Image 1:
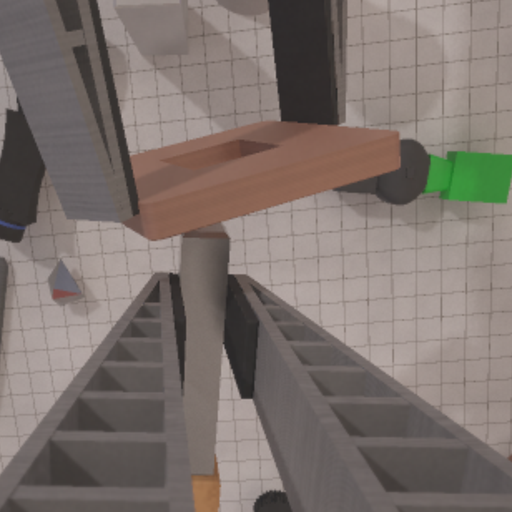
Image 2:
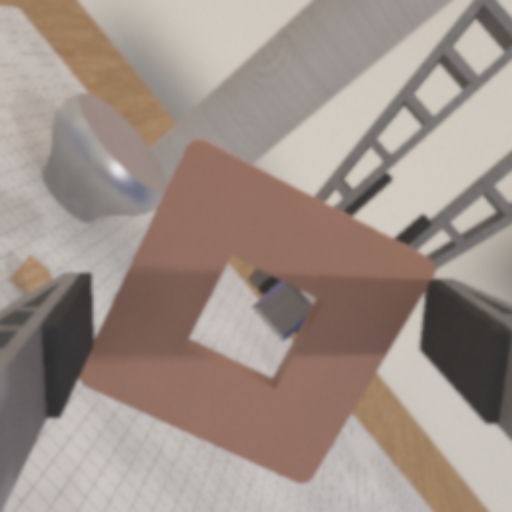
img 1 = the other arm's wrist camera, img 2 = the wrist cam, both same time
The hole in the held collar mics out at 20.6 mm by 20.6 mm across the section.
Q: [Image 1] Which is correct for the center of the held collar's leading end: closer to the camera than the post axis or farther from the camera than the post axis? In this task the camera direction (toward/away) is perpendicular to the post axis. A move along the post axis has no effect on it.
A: farther

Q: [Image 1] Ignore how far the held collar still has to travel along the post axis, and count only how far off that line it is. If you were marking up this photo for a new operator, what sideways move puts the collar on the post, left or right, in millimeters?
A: Left, 3.5 mm

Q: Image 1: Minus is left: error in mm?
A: 3.5 mm

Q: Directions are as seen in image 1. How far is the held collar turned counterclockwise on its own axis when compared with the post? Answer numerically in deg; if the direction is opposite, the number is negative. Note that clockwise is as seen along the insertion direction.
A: +20.3

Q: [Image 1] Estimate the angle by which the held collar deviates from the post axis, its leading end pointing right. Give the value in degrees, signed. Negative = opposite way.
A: +12.4

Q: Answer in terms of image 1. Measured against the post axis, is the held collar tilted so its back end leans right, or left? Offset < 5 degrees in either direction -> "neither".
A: left

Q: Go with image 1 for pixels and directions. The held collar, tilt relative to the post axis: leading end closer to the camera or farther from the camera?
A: farther

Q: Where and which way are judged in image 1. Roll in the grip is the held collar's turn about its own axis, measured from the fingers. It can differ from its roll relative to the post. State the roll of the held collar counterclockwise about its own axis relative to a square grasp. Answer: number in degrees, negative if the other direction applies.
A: -25.7
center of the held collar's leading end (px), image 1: (223, 184)
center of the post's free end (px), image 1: (204, 227)
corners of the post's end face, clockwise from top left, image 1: (185, 222), (221, 223), (225, 232), (187, 231)
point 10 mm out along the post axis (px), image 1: (207, 181)
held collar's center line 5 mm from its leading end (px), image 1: (219, 162)
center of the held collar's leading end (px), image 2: (252, 315)
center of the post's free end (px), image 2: (284, 309)
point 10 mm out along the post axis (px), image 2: (281, 315)
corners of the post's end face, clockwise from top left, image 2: (258, 308), (286, 283), (311, 311), (282, 336)
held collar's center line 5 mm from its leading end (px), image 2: (253, 321)
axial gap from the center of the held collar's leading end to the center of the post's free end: 8.4 mm
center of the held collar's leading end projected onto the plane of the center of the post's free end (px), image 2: (256, 310)
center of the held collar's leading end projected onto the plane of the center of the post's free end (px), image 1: (220, 222)

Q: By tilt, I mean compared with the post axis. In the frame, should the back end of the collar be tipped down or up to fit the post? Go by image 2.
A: up

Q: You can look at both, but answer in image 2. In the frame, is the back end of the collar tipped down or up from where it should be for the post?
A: down
